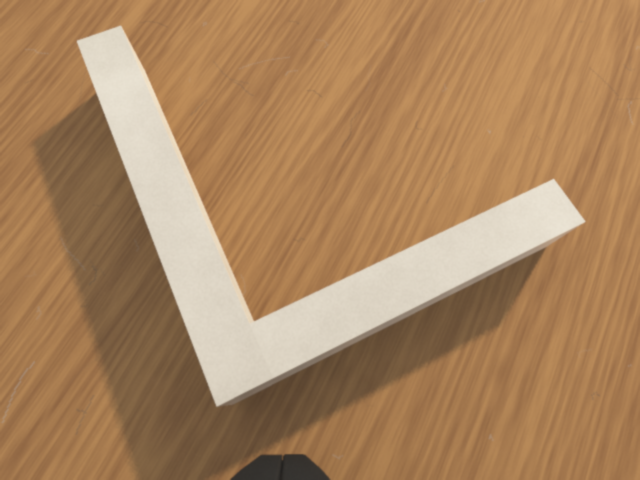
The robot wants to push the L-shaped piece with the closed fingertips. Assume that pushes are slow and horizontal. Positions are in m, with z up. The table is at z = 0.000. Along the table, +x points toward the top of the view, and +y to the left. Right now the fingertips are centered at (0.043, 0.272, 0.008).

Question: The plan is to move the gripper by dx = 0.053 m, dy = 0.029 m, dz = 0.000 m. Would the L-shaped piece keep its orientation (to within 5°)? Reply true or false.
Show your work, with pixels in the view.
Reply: The push goes from (283, 458) to (201, 288).
In the view, it goes mostly up.
The center of mass is at (275, 235). Projected to the push's height, it's at (276, 239).
The push's line passes left of the center of mass.
Pushing up, left of the center of mass, turns it clockwise.
Answer: false

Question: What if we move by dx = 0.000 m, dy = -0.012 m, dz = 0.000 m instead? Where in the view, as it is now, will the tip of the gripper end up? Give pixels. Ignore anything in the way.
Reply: (322, 458)

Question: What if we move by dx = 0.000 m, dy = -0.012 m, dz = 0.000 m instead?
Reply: (324, 458)

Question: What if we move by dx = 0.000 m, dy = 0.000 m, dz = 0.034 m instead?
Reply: (272, 479)
